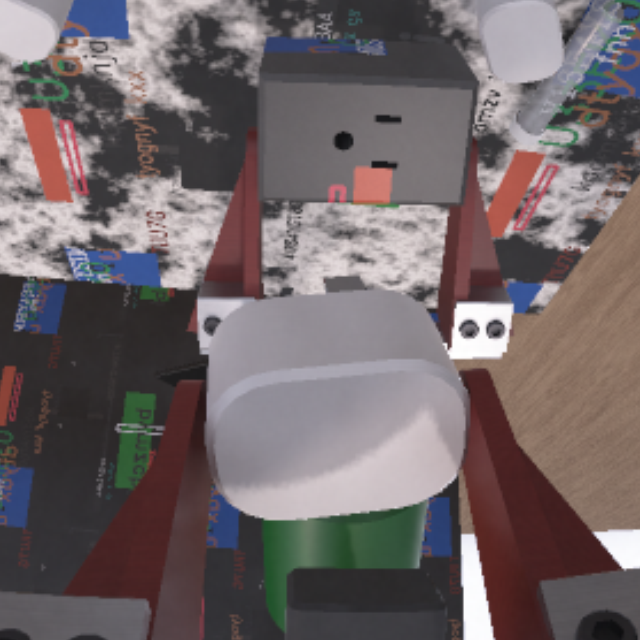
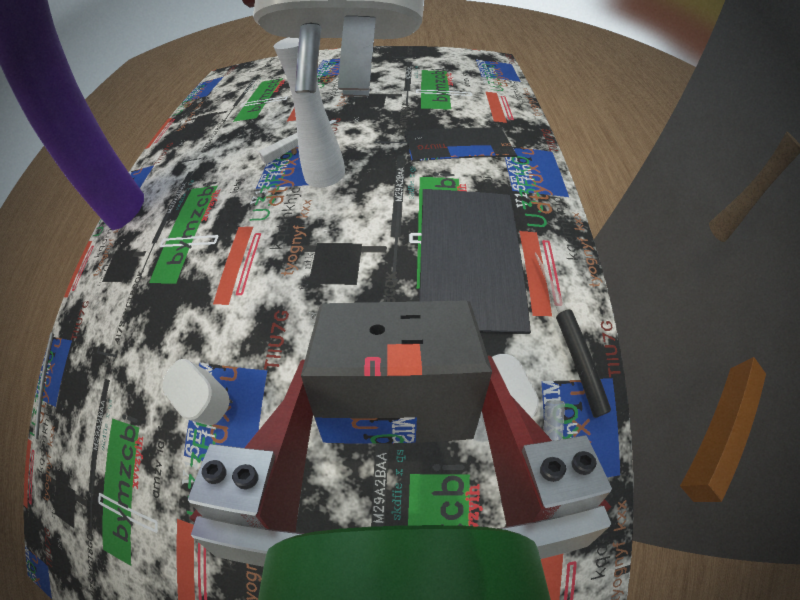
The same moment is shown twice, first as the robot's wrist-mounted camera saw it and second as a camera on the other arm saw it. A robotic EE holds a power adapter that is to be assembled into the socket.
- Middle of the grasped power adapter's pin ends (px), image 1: [314, 313]
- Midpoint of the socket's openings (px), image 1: [366, 141]
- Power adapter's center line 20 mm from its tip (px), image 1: [326, 373]
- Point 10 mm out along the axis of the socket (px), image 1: [368, 156]
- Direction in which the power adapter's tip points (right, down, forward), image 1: [-0.16, -0.42, 0.89]
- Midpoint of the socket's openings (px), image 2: [395, 329]
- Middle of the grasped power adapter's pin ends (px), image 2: [331, 93]
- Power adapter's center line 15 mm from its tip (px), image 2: [336, 31]
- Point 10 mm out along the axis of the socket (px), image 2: [395, 303]
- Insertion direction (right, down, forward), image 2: [0.00, 0.81, 0.58]
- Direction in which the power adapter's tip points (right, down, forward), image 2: [-0.08, 0.87, 0.48]
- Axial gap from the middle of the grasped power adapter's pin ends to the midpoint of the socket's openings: 70.6 mm
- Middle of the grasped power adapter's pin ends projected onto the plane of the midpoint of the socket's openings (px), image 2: [352, 340]
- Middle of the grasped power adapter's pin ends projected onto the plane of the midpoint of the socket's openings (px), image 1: [313, 158]

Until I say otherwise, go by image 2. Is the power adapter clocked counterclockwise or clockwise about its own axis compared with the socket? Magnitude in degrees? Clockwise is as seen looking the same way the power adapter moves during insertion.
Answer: 4° counterclockwise

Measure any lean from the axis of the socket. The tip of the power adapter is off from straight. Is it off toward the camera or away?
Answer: toward

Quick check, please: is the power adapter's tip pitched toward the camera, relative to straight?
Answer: Yes

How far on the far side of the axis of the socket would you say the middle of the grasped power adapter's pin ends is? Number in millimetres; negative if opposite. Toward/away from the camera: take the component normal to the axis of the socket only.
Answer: -3.9

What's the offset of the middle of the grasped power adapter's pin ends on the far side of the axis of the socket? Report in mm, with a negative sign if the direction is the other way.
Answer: -3.9

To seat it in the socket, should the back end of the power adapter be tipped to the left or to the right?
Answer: left
